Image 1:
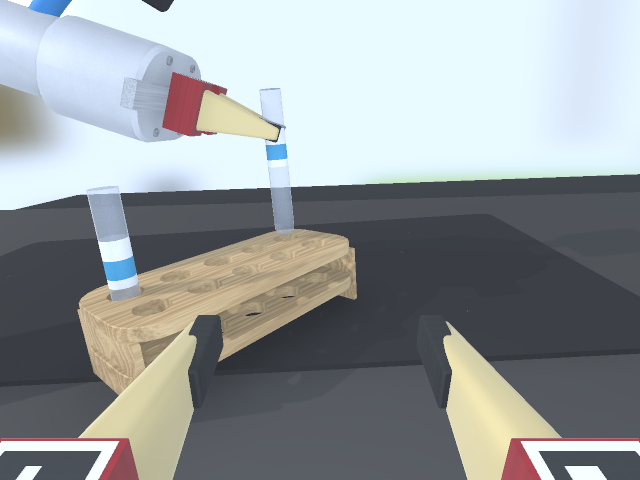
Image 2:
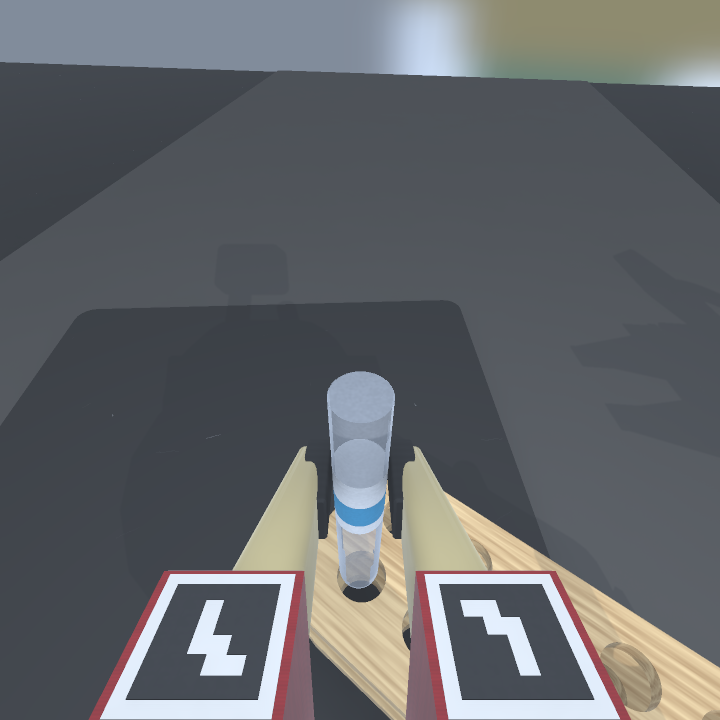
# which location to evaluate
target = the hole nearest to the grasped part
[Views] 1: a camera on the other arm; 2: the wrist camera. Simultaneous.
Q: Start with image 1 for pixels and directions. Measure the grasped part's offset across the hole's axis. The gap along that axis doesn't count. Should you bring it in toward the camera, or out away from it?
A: In toward the camera
